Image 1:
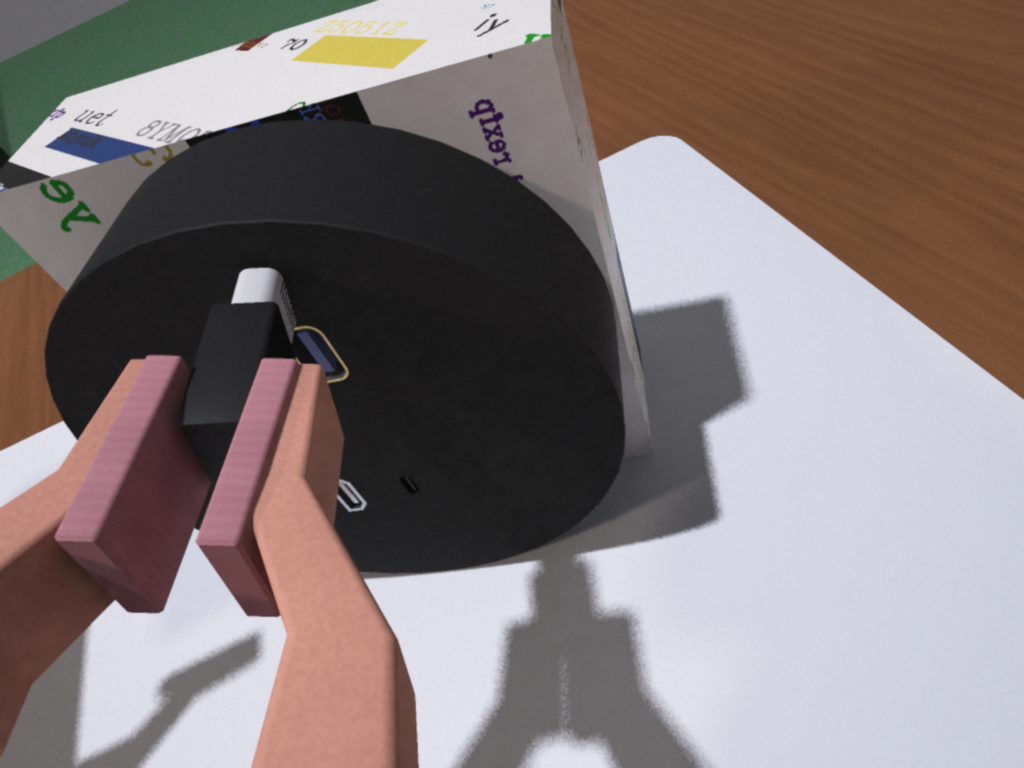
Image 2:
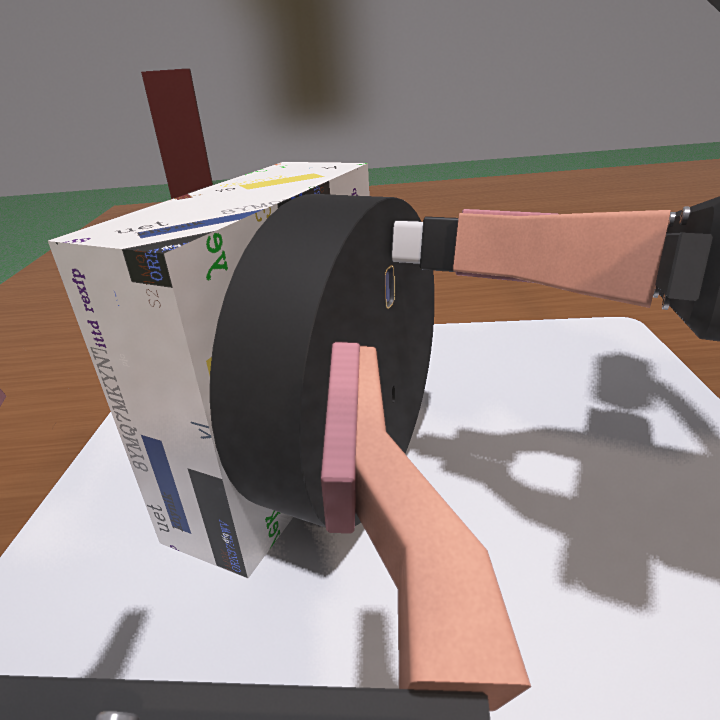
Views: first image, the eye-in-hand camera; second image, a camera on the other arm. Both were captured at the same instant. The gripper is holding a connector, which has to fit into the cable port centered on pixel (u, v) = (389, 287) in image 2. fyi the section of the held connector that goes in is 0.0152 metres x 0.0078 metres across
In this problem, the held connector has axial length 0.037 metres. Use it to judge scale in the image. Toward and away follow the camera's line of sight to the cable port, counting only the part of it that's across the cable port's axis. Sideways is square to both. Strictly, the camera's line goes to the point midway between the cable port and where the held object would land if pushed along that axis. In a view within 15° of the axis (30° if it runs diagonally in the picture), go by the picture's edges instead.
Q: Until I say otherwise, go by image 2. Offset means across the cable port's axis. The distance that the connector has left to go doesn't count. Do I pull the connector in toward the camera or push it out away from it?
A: Push it out away from the camera, 6.0 mm.
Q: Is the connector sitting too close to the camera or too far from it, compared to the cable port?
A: Too close
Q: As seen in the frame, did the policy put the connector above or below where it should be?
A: Above
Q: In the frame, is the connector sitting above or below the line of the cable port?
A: Above
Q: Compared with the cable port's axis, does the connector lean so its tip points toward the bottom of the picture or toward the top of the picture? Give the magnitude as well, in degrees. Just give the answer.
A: down, 1 deg
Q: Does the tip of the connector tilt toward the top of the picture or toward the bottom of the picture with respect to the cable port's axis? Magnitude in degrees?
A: down, 1 deg
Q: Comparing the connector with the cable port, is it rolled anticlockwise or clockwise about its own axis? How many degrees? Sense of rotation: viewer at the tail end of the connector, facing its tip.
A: clockwise, 17 deg
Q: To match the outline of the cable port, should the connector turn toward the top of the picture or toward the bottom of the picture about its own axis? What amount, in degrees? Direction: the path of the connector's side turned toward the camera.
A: down, 17 deg
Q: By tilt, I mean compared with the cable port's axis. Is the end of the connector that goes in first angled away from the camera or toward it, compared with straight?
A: toward
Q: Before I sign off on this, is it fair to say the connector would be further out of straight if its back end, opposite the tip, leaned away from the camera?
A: Yes
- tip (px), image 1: (268, 299)
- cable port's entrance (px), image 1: (315, 355)
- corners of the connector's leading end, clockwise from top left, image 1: (235, 268), (279, 266), (298, 327), (258, 329)
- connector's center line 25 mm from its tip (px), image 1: (245, 399)
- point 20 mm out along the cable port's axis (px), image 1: (292, 431)
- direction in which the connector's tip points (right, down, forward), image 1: [-0.08, -0.75, 0.66]
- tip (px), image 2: (395, 241)
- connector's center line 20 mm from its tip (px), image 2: (447, 244)
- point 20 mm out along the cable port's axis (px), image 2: (438, 292)
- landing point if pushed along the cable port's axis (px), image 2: (389, 240)
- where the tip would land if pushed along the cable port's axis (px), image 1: (271, 290)
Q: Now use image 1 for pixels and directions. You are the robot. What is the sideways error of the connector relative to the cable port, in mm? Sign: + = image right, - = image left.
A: -11.8 mm
